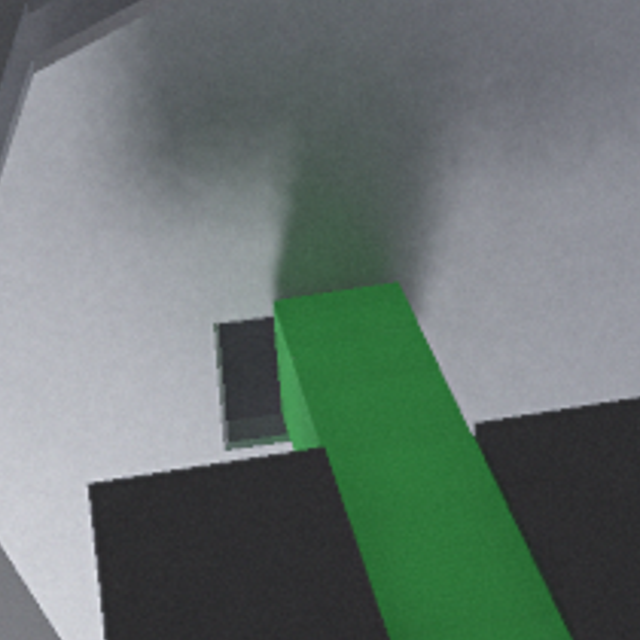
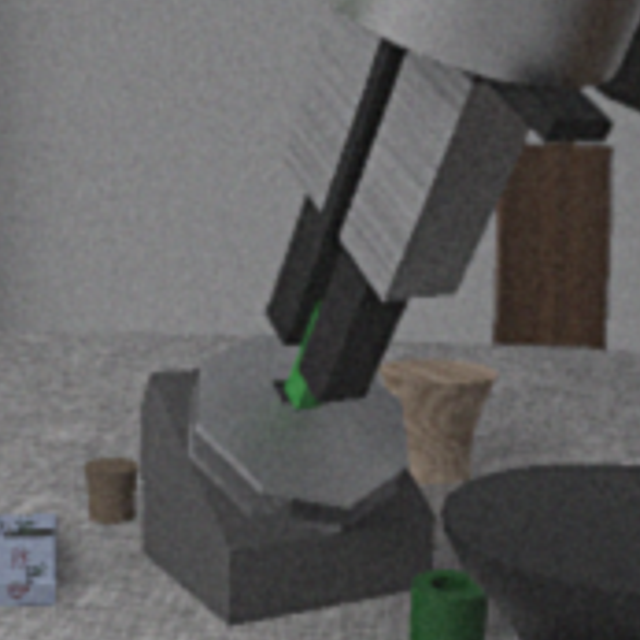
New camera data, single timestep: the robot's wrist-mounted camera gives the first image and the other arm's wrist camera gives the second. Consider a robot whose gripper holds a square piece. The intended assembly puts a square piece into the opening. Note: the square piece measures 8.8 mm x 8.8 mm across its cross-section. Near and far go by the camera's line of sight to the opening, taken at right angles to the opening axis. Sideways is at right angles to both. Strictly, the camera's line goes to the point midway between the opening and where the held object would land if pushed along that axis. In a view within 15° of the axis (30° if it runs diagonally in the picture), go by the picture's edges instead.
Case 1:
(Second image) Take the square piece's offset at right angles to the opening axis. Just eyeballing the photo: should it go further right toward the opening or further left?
It should go further left.
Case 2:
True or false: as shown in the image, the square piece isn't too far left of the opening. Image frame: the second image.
True
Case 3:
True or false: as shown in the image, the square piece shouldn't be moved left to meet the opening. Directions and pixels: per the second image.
False
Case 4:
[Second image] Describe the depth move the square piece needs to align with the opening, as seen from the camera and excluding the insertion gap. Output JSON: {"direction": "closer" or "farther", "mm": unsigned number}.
{"direction": "farther", "mm": 1}
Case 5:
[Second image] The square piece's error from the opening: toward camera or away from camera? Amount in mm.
Toward camera, 1 mm.
